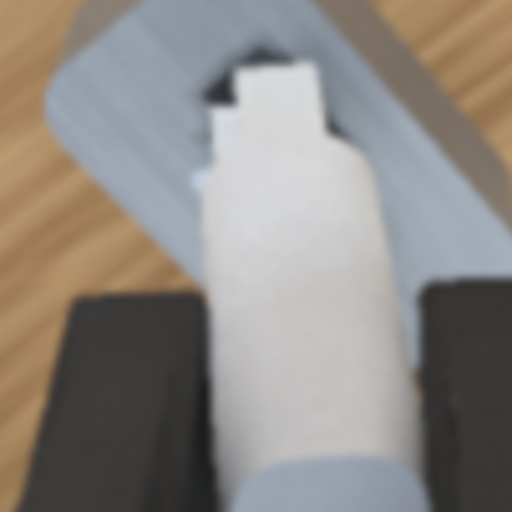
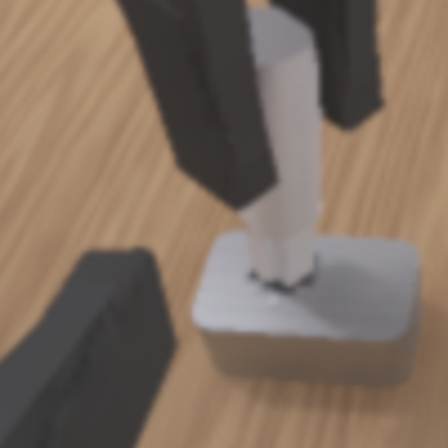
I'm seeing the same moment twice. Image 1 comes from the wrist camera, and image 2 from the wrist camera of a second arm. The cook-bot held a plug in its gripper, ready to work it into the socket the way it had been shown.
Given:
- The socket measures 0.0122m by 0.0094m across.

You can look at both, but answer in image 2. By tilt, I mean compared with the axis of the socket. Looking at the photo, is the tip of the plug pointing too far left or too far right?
It's pointing too far left.
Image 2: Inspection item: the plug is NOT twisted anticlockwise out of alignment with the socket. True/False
True
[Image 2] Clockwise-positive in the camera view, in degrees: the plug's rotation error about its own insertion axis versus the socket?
37.4°
